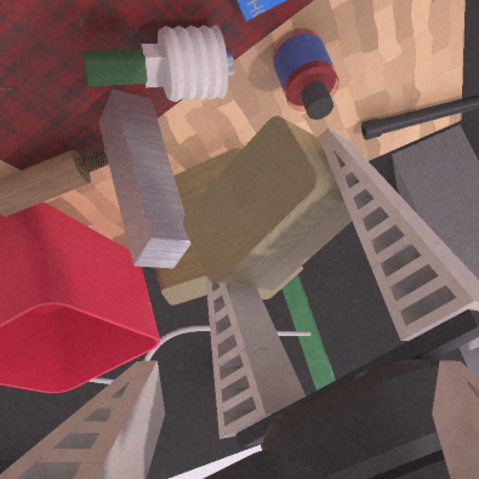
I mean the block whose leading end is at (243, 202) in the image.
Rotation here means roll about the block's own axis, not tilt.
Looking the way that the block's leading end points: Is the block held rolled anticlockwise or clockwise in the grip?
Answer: Clockwise
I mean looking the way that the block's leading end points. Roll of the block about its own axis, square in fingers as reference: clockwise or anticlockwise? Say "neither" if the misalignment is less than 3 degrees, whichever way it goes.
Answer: Clockwise
